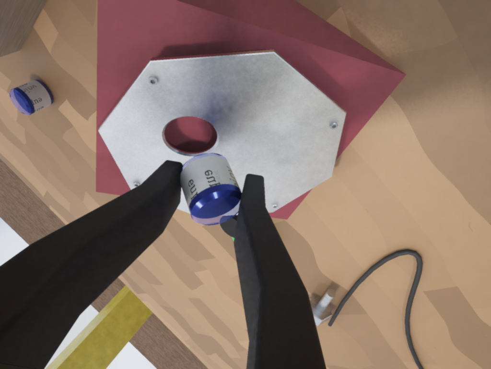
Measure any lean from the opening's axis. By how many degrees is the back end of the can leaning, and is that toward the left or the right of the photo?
17.6°, toward the right.
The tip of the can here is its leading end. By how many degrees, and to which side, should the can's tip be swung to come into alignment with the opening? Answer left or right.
17.6 degrees, right
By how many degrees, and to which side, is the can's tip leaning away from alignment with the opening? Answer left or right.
17.6 degrees, left
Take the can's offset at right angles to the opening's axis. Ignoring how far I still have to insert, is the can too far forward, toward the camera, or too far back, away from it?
It's too far back.
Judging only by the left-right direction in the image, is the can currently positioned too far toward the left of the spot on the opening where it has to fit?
No
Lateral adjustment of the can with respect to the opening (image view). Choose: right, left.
Left
